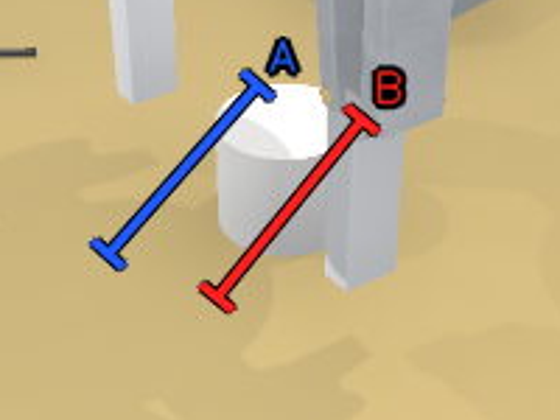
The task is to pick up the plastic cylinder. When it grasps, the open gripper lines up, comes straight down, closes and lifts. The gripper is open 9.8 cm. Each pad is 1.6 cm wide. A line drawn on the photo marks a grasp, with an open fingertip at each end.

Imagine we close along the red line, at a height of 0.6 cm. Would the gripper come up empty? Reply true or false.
false
